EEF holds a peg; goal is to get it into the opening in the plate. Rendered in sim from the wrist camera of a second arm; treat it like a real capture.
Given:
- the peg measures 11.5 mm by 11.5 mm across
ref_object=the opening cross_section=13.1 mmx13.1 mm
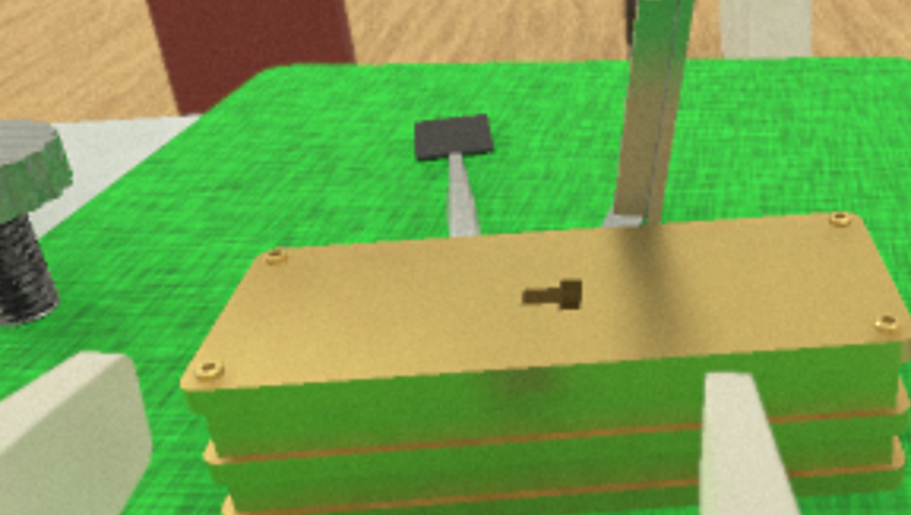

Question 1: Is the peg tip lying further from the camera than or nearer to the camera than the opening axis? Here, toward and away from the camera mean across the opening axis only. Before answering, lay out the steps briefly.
Bottom at (635, 210), opening at (551, 295)
Gap along the axis ≈ 2.1 mm
Pushed straight in, it lands at (636, 218)
Its miss has a component of 69.3 px further from the camera
Scale that way ≈ 2.0 px/mm
Offset = 69.3 / 2.0 = 34.6 mm
So: further
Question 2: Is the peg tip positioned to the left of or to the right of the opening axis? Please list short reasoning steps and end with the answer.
Bottom at (635, 210), opening at (551, 295)
Gap along the axis ≈ 2.1 mm
Pushed straight in, it lands at (636, 218)
Its miss has a component of 90.6 px to the right
Scale that way ≈ 4.24 px/mm
Offset = 90.6 / 4.24 = 21.4 mm
So: right
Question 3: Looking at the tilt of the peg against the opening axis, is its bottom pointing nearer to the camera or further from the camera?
further
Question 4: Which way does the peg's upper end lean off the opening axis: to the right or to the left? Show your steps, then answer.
Bottom at (635, 210)
50 mm back along its center line: (660, 29)
If it were straight, that would be at (622, 13)
The difference has a component of 34.8 px to the right
At about 4.45 px/mm, that's 34.8 / 4.45 = 7.8 mm
Its upper end leans asin(7.8 / 50) = 9° that way, so its bottom points to the left
So: right
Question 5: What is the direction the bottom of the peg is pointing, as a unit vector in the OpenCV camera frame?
[-0.14, 0.78, 0.61]
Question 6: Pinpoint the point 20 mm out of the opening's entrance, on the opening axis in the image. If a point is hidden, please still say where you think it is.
(542, 214)
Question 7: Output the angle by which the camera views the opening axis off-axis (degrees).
60 degrees
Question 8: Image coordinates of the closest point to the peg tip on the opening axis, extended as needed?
(550, 287)
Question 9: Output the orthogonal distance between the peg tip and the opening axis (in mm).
40.7 mm
